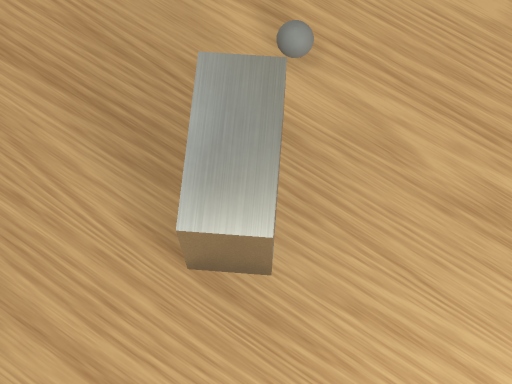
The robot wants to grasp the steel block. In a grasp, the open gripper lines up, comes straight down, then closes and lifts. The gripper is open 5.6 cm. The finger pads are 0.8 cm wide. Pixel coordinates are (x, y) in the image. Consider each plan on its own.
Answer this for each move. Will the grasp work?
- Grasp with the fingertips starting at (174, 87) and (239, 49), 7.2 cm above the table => No
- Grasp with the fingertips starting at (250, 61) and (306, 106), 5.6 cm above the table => No
